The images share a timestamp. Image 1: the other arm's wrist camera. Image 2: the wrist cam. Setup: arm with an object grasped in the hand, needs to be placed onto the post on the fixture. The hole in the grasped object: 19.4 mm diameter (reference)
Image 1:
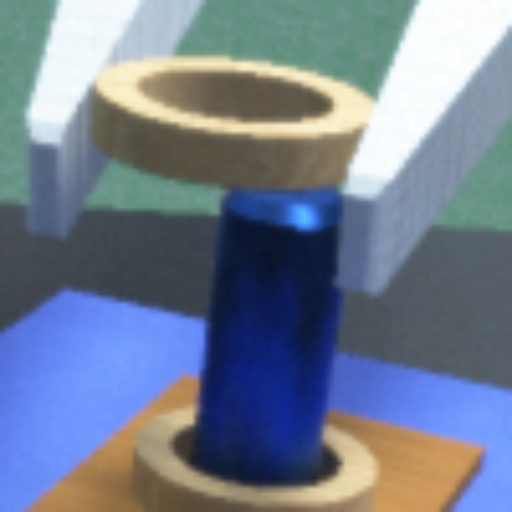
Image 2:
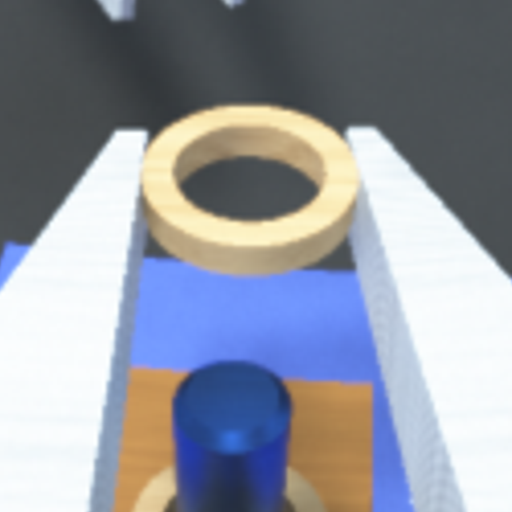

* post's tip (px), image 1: (289, 190)
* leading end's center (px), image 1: (229, 149)
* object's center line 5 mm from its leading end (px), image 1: (235, 99)
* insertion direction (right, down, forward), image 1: [-0.07, 0.94, 0.34]
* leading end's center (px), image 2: (249, 203)
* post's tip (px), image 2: (232, 396)
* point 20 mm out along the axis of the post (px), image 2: (234, 283)
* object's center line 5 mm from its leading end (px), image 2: (249, 173)
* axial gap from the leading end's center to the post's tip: 10.2 mm
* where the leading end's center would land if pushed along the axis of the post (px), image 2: (247, 258)
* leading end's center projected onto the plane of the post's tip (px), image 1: (217, 247)

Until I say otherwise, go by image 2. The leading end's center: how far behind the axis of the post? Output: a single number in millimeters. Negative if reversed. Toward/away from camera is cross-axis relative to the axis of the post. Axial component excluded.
23.7

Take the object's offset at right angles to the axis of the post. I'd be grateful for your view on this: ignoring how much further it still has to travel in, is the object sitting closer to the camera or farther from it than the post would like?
farther

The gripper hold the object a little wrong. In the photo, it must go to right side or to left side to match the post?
Left side

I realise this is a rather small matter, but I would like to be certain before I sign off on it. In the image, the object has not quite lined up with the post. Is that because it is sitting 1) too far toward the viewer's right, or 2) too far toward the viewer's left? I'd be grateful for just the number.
1

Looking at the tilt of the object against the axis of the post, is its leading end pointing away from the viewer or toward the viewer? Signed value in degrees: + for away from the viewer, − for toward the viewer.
0
